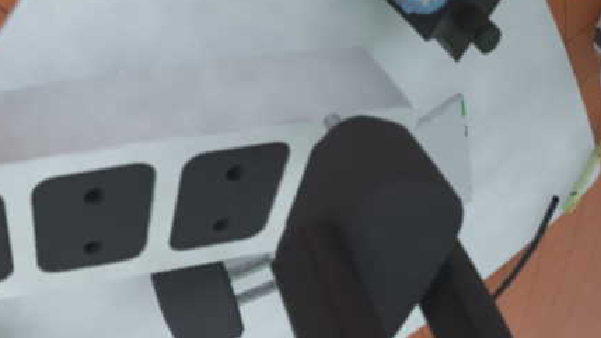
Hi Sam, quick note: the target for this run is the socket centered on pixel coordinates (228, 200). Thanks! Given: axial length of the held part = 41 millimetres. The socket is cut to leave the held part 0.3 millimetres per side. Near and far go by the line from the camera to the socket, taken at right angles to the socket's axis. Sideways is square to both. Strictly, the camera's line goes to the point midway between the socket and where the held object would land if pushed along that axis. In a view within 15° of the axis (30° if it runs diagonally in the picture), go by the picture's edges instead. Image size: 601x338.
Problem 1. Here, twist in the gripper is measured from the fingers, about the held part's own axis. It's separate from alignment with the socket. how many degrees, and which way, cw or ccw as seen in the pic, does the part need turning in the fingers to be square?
3° cw
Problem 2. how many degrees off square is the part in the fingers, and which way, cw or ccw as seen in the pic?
3° ccw
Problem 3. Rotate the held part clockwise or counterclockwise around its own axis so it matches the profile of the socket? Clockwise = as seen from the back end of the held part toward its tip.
Counterclockwise
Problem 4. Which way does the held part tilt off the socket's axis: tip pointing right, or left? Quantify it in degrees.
Right, 2°
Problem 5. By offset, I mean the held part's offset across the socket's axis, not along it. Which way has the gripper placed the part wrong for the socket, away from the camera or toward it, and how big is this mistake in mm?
Toward the camera, 5 mm.
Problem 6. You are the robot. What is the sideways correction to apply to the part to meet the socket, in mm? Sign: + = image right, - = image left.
-24 mm
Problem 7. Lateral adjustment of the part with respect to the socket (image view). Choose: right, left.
Left
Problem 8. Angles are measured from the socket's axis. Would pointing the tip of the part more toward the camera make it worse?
No
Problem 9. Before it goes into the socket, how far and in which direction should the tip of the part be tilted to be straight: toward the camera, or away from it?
17° toward the camera
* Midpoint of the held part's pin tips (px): (317, 157)
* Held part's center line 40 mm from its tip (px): (383, 283)
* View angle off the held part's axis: 39°
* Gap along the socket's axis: 6 mm
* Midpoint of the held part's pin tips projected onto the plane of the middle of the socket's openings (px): (306, 138)
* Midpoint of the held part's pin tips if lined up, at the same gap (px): (237, 219)
